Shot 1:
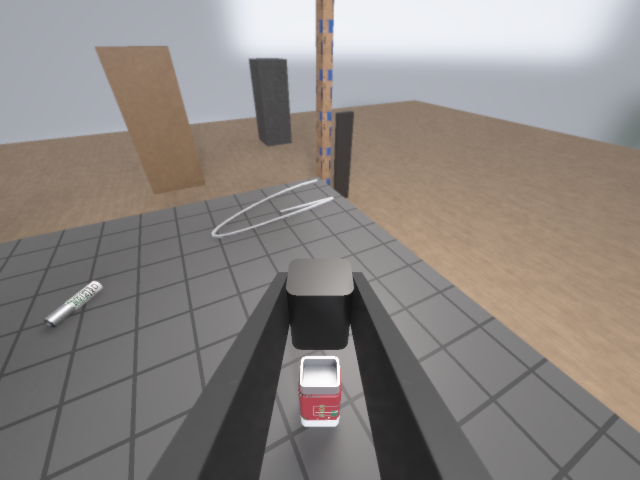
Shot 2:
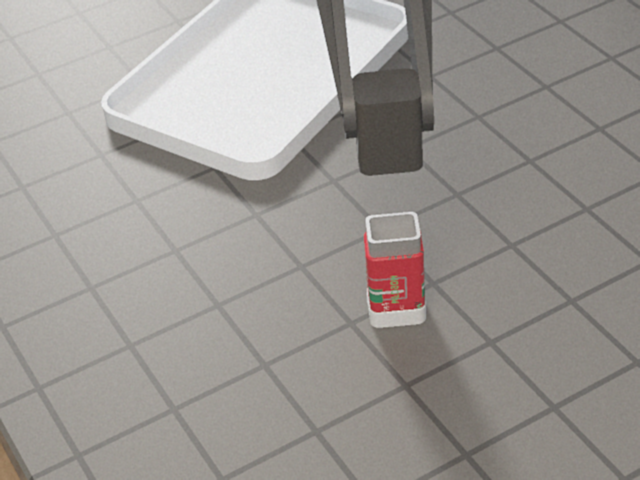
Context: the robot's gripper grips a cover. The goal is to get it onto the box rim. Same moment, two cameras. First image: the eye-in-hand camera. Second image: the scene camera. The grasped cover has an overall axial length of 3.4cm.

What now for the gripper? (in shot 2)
It's lined up and straight, so guide it straight on.
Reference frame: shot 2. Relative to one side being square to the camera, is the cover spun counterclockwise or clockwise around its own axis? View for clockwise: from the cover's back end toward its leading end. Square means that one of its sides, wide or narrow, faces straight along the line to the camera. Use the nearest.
counterclockwise
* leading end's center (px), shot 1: (319, 329)
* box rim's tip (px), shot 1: (319, 371)
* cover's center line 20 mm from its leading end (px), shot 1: (319, 300)
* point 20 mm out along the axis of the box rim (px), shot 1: (319, 349)
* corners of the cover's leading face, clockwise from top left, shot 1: (294, 312), (345, 312), (348, 350), (291, 350)
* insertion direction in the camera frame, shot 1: [0.00, 0.80, 0.59]
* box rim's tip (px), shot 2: (392, 227)
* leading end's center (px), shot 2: (389, 157)
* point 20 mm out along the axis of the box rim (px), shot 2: (391, 189)
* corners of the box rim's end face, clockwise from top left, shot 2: (365, 216), (416, 211), (421, 238), (368, 243)
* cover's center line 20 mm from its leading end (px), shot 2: (387, 116)
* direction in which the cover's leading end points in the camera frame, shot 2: [0.07, 0.73, 0.67]
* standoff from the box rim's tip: 35.8 mm
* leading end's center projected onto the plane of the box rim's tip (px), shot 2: (392, 227)
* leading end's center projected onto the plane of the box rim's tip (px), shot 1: (319, 371)
